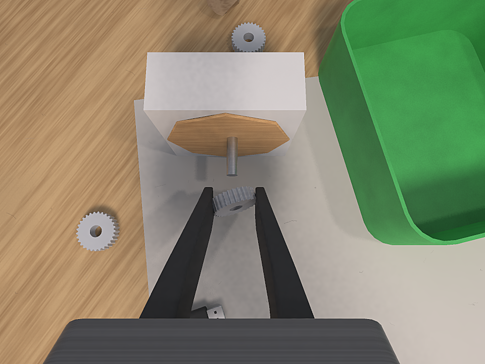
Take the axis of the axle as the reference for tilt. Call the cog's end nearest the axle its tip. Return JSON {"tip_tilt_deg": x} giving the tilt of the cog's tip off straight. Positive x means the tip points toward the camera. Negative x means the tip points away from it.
{"tip_tilt_deg": -8.5}

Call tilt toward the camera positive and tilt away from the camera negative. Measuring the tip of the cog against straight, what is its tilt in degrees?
-8.5°

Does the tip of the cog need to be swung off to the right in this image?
Yes.
